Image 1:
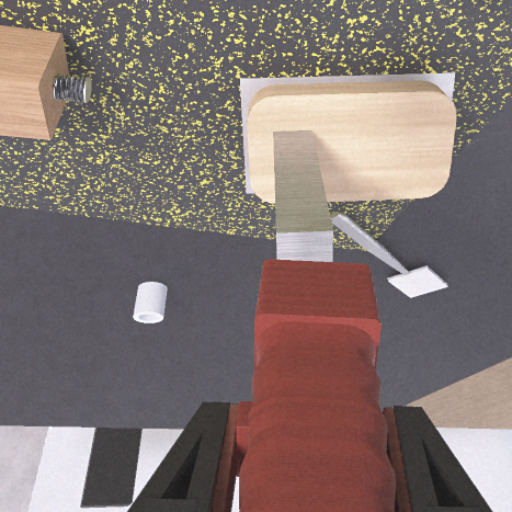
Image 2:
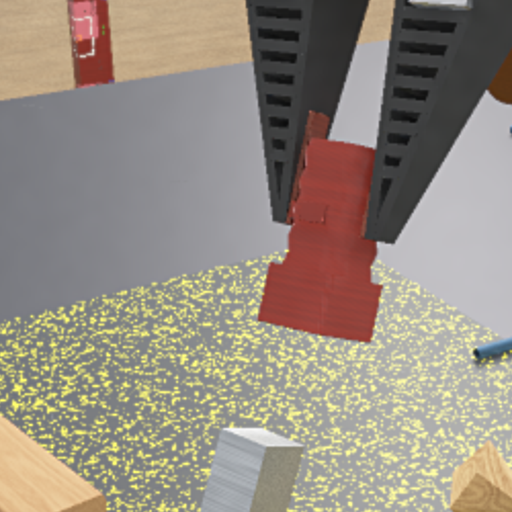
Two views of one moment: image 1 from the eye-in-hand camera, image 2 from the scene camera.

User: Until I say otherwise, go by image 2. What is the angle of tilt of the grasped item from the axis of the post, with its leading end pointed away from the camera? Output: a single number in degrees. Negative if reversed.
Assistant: -5

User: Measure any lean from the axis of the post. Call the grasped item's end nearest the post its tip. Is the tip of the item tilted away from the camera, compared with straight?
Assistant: No

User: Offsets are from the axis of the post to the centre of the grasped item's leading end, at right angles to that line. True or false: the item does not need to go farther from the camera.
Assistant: True

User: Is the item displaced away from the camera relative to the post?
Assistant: Yes

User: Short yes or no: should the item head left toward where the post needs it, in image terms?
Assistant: Yes

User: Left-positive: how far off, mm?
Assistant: -6 mm

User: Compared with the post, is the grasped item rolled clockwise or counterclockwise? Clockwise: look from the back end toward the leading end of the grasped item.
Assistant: clockwise

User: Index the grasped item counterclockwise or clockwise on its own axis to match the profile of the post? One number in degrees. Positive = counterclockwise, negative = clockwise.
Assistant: 3

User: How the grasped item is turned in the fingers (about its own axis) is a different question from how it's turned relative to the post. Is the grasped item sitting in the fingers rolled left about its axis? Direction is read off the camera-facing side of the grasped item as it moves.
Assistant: yes

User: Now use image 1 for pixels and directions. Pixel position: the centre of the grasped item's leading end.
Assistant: (314, 304)

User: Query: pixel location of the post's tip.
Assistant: (304, 255)

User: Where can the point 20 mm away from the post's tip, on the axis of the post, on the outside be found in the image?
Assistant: (311, 309)

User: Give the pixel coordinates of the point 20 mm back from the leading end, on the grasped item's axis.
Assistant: (315, 385)

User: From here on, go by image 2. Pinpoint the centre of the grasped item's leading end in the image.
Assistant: (314, 332)

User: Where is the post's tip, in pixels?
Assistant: (263, 436)

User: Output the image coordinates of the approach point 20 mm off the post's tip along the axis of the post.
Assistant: (282, 361)

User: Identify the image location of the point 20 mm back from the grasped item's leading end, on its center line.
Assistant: (330, 256)

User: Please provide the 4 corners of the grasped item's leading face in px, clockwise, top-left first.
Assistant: (254, 320), (309, 329), (373, 344), (319, 335)

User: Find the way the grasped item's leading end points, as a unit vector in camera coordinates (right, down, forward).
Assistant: [-0.20, 0.98, -0.05]

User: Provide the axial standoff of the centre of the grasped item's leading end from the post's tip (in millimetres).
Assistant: 28

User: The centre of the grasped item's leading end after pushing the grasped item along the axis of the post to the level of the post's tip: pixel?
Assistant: (287, 436)

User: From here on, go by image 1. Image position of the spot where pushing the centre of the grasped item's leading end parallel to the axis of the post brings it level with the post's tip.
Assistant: (304, 225)
